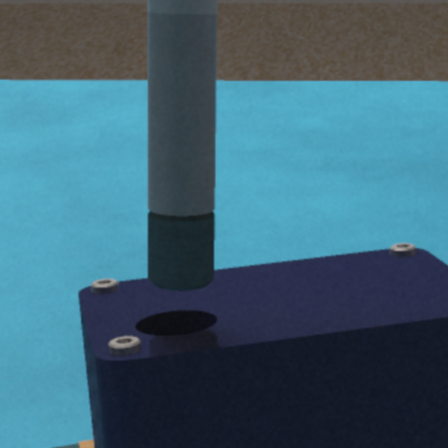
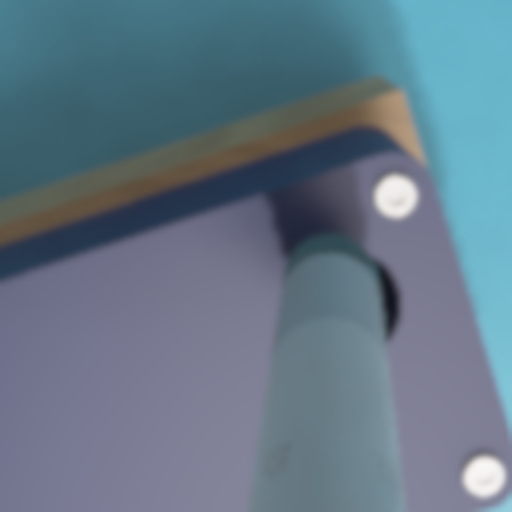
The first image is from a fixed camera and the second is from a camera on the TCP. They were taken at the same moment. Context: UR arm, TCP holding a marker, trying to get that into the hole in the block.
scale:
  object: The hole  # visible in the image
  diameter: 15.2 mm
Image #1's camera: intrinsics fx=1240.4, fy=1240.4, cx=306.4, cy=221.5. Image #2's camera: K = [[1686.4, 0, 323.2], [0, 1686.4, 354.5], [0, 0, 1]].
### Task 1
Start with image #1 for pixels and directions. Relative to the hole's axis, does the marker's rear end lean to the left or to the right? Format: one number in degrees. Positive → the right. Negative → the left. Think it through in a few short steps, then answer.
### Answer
Leading end at (181, 283)
30 mm back along its center line: (182, 117)
If it were straight, that would be at (166, 117)
The difference has a component of 15.0 px to the right
At about 5.78 px/mm, that's 15.0 / 5.78 = 2.6 mm
Its rear end leans asin(2.6 / 30) = 5° that way, so its leading end points to the left
Answer: 5
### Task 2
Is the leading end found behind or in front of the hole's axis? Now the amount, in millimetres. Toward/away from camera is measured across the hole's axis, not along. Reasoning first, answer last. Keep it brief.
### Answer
Image #1: leading end at (181, 283), hole at (176, 322)
Image #2: leading end at (330, 279), hole at (344, 306)
Let g be the gap along the axis, d the offset away from image #1's camera, and s the offset to the right in image #1
s ≈ 1.4 mm
In image #1 it looks 6.9 mm out along the axis: 0.95 g + 0.3 d = 6.9
In image #2 it looks -3.8 mm out along the axis: 0.23 g + 0.95 d - 0.21 s = -3.8
Solving: g = 9.1 mm, d = -5.9 mm
Answer: 5.9 mm in front
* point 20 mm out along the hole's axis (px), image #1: (167, 217)
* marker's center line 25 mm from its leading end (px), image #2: (329, 323)
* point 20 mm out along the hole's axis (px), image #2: (359, 340)
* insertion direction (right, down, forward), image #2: [-0.08, -0.24, 0.97]
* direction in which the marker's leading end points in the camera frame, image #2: [0.01, -0.24, 0.97]
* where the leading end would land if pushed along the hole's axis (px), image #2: (324, 265)
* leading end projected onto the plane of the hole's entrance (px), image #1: (185, 331)
